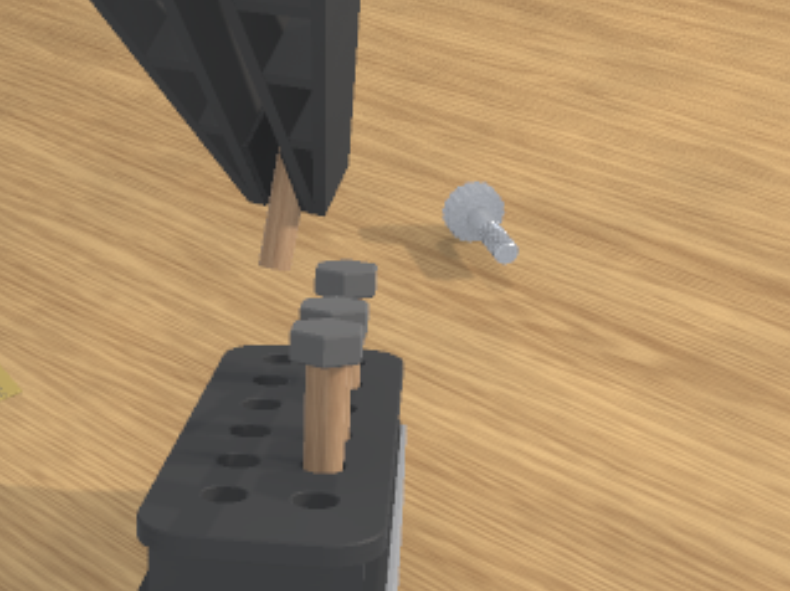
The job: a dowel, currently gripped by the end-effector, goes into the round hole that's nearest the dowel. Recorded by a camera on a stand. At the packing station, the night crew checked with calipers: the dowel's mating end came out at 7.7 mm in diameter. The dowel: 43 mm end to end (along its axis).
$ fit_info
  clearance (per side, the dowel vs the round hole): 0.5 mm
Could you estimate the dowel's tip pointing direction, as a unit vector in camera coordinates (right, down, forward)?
[-0.16, 0.97, 0.15]

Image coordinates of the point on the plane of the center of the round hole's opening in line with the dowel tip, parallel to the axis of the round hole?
[272, 362]

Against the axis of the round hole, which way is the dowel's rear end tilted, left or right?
right

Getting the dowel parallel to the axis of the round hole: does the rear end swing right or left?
left

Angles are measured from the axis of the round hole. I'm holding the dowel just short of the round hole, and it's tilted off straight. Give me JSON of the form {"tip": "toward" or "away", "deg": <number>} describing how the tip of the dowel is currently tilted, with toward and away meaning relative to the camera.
{"tip": "toward", "deg": 7.4}

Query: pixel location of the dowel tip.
[274, 268]

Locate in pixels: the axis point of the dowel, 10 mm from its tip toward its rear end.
[281, 226]

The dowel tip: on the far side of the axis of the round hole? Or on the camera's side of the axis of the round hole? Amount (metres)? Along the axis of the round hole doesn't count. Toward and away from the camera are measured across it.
Can't tell exactly from this view: somewhere between 0.0050 m to the camera's side and 0.0050 m to the far side. I'd look again from closer, or from another side.

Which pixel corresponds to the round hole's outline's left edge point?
[261, 358]

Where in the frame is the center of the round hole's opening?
[279, 358]
